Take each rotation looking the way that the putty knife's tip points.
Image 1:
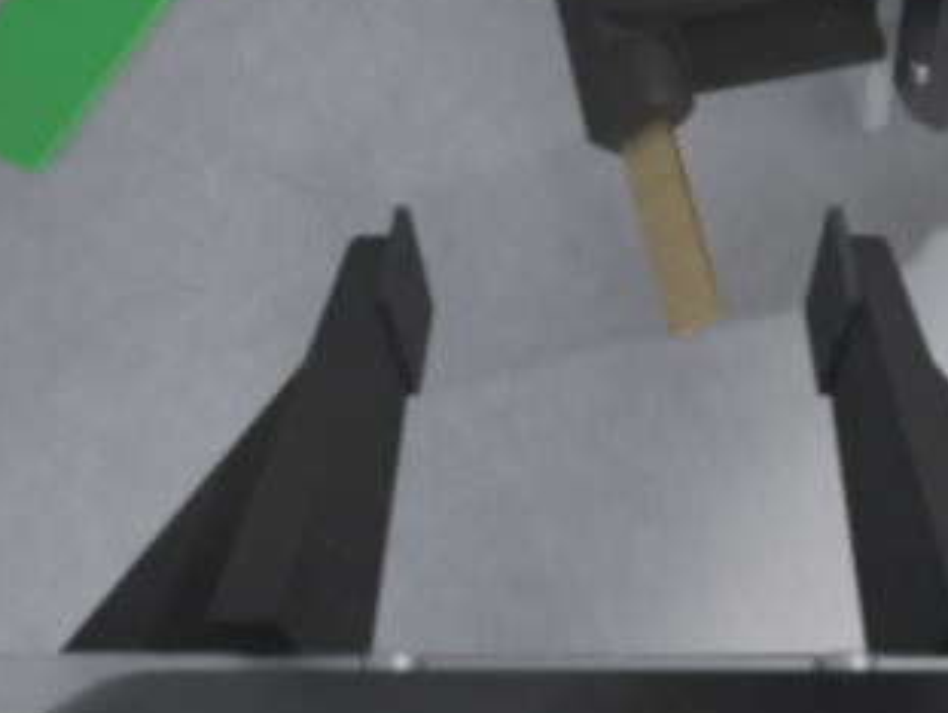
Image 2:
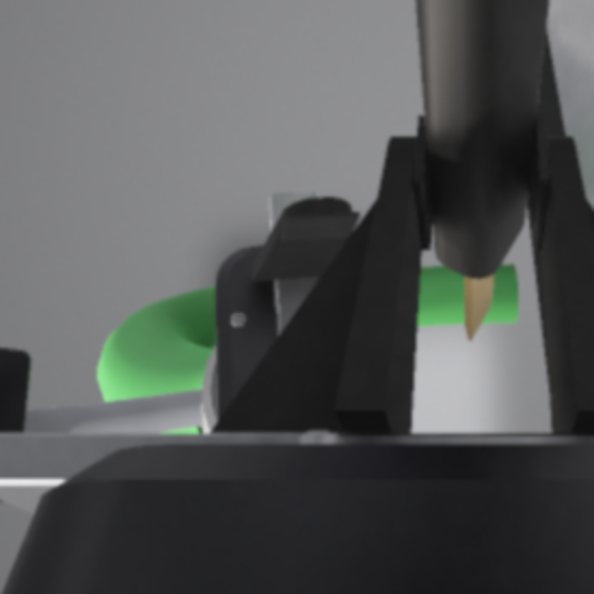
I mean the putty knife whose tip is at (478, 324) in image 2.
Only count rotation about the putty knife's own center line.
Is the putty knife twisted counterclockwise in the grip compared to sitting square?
no

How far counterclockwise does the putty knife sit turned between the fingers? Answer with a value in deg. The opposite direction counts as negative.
-28

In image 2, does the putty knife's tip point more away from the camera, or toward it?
away
